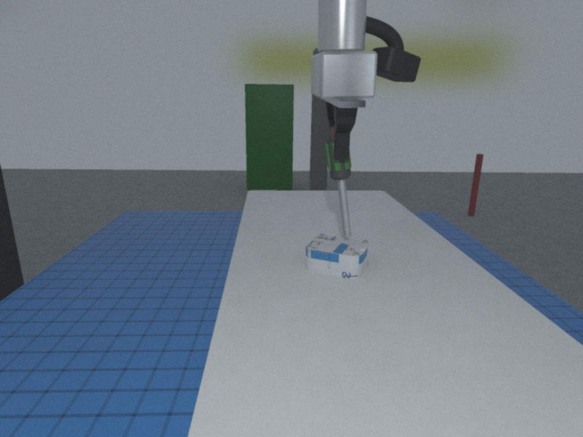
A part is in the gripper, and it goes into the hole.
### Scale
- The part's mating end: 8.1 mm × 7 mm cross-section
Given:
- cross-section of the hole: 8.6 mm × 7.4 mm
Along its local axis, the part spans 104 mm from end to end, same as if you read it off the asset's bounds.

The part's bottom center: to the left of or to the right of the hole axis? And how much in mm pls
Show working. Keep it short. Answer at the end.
Bottom at [347, 236], hole at [349, 243]
Gap along the axis ≈ 8.6 mm
Pushed straight in, it lands at [347, 243]
Its miss has a component of 2.9 px to the left
Scale that way ≈ 0.95 px/mm
Offset = 2.9 / 0.95 = 3.1 mm
Final answer: 3.1 mm left
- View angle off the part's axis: 73°
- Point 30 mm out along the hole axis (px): [351, 216]
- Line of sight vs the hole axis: 70°
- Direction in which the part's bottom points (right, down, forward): [0.14, 0.96, 0.23]
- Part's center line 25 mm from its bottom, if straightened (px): [348, 213]
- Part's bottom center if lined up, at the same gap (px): [350, 236]
